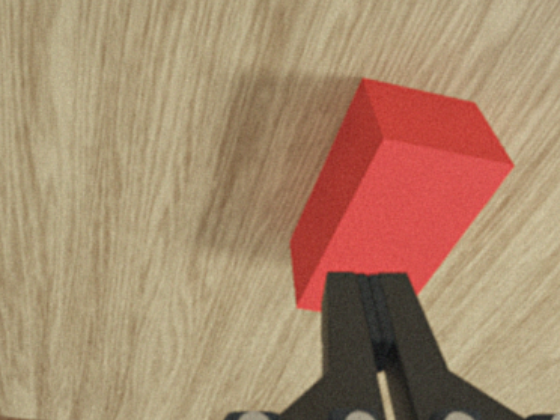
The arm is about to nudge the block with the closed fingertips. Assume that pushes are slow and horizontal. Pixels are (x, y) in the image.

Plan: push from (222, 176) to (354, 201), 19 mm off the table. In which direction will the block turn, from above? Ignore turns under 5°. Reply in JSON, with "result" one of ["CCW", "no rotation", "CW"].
{"result": "no rotation"}

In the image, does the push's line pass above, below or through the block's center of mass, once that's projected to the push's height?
Through it

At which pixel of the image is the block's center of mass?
(381, 210)
